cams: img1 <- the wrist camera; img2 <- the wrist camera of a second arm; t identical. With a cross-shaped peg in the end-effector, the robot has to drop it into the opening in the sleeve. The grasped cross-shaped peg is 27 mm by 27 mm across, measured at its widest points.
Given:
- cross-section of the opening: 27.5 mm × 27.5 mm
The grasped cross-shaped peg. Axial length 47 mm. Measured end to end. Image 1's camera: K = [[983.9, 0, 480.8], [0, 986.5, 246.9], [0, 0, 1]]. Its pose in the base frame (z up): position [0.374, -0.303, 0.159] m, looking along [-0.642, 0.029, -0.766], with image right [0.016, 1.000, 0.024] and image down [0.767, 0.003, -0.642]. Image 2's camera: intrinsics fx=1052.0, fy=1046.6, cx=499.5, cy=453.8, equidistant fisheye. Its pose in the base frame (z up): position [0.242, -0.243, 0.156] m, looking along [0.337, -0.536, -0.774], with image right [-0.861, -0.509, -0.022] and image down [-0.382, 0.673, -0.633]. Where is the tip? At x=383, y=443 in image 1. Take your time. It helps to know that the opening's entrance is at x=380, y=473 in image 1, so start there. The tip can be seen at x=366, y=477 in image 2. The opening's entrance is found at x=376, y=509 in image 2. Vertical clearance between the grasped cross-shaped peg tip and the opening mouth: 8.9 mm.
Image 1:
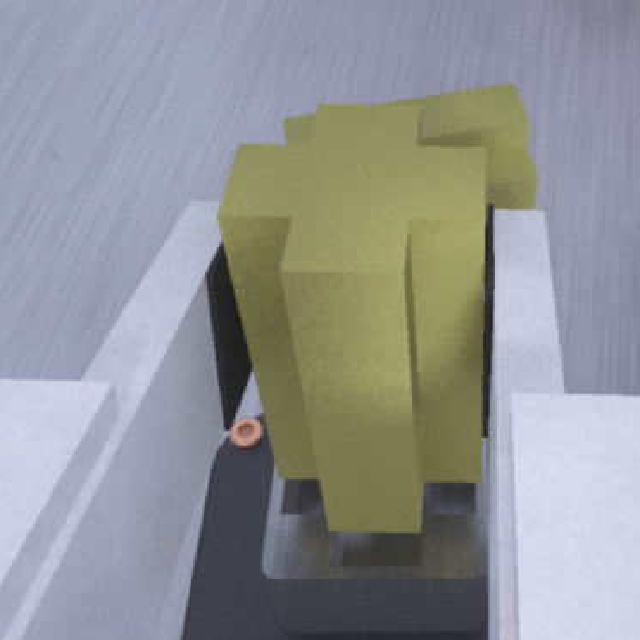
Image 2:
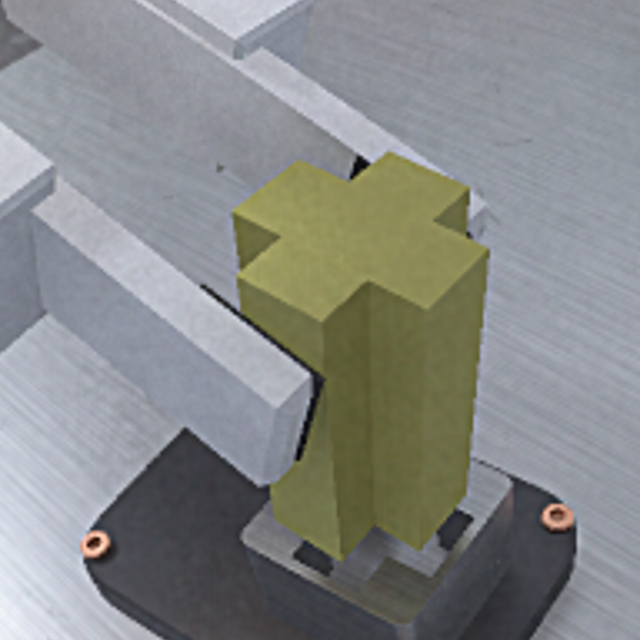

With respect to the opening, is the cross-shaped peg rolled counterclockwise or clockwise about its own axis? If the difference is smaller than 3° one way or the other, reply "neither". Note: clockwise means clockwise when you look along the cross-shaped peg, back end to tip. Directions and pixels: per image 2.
neither
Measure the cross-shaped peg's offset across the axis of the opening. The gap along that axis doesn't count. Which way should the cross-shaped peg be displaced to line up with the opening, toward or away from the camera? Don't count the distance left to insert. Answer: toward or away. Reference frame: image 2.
away
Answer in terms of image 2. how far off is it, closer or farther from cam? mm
closer, 0.6 mm
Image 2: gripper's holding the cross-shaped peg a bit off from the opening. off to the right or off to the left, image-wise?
to the left
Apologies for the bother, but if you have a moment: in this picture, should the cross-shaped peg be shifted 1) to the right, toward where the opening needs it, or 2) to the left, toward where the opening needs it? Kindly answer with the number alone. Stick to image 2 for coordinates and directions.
1
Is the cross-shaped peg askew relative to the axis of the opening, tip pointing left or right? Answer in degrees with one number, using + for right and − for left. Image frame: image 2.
-5.0
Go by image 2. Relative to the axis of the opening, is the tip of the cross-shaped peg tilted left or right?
left
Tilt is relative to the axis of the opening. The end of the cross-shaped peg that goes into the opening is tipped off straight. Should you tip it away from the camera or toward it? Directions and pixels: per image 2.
toward
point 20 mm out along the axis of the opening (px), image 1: x=372, y=401
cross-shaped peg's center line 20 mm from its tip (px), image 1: x=374, y=349
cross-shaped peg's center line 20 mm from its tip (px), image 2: x=362, y=387
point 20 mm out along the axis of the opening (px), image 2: x=360, y=422
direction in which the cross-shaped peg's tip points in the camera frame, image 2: [-0.08, 0.60, 0.80]
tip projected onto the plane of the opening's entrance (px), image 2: x=373, y=513
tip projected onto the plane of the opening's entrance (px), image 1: x=387, y=473
